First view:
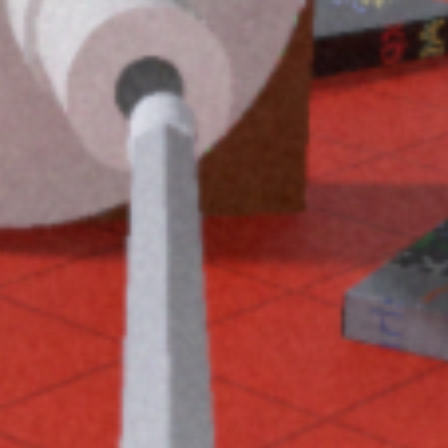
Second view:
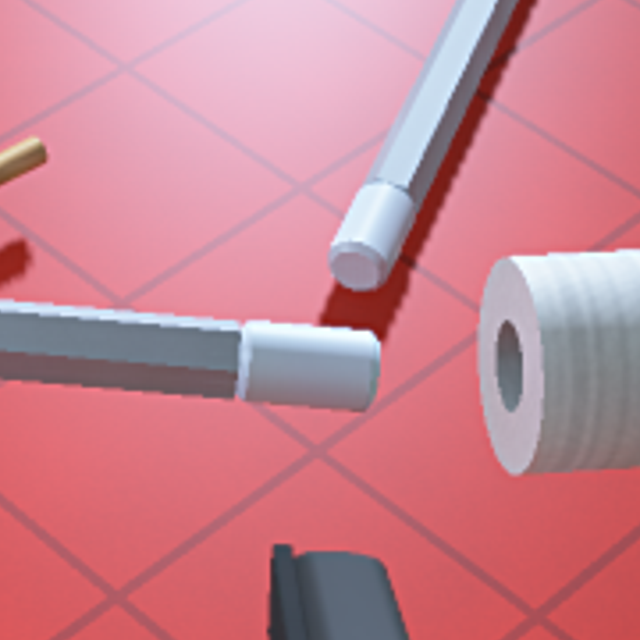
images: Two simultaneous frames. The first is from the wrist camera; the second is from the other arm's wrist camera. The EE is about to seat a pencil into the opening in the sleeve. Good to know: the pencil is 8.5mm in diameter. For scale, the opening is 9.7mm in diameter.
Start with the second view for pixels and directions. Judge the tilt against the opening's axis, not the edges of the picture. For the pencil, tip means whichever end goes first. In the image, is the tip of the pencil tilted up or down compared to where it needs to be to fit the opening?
down
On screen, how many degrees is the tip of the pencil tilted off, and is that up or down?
8°, down
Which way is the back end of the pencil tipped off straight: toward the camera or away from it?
The back end is tipped away from the camera.
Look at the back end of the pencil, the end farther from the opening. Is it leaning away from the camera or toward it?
Away
